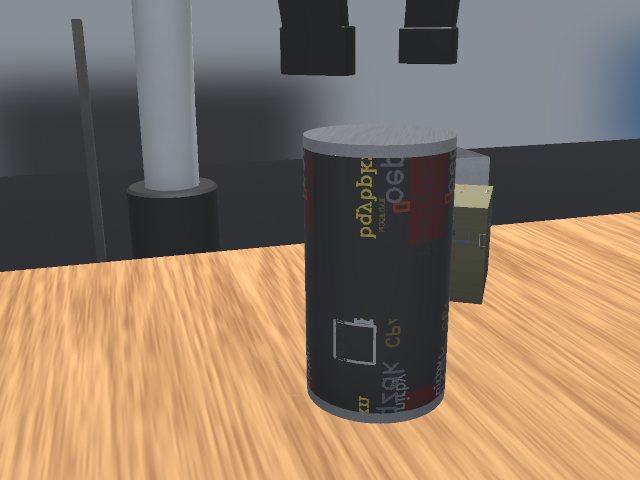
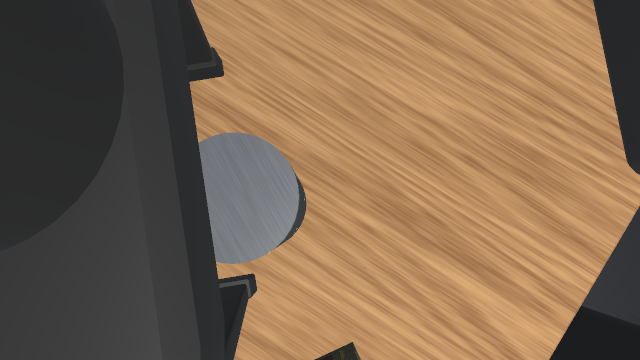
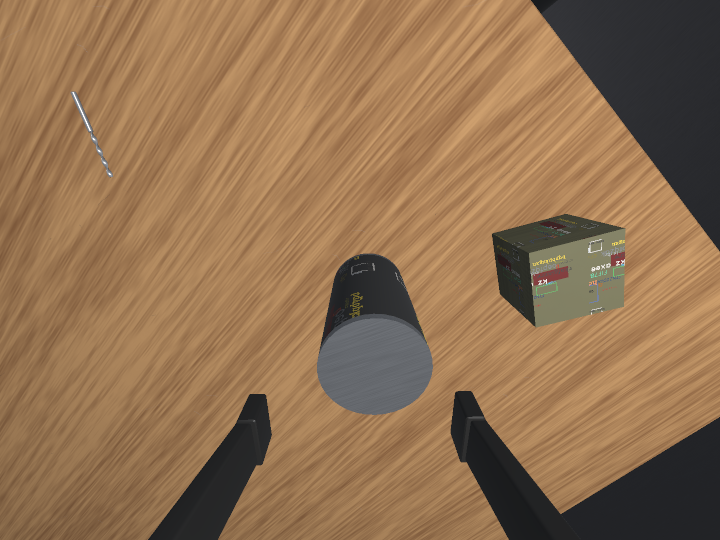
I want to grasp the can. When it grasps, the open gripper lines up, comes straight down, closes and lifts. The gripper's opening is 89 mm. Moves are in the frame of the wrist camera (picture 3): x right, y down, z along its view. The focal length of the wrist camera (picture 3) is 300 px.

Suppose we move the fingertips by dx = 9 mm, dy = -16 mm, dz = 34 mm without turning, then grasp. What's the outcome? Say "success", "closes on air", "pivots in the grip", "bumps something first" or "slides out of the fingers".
success

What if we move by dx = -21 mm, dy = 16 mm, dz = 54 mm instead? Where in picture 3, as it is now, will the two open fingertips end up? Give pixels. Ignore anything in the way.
(261, 399) and (395, 397)

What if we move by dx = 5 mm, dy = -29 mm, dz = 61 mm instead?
(302, 330) and (431, 329)

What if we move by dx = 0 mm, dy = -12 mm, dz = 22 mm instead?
(281, 373) and (440, 371)
